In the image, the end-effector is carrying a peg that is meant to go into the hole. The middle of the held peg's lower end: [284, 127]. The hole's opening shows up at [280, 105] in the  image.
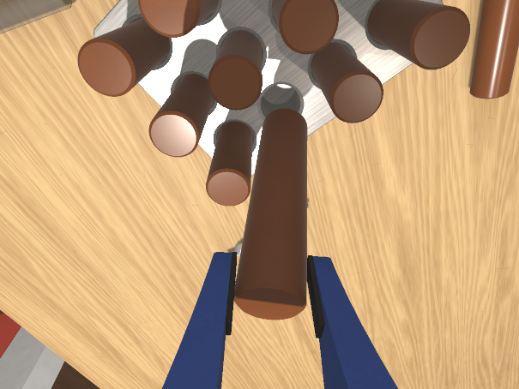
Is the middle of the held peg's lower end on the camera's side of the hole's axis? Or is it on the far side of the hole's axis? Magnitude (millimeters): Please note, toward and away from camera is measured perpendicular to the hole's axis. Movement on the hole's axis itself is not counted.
2.1 mm to the camera's side
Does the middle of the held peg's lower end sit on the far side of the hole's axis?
no
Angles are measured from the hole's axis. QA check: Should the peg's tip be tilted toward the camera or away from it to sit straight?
The tip should be tilted 10° away from the camera.
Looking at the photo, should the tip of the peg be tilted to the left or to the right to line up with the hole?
To the left.
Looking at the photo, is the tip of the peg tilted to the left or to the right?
To the right.
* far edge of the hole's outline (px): [283, 124]
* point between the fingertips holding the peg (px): [271, 259]
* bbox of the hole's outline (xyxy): [260, 85, 300, 124]
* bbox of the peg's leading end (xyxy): [265, 109, 304, 143]
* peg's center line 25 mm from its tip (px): [282, 155]
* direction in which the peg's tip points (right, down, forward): [0.09, -0.71, 0.70]
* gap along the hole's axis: 40.7 mm
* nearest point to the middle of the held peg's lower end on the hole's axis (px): [284, 130]
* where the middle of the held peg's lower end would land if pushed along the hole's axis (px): [280, 102]
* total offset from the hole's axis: 2.1 mm
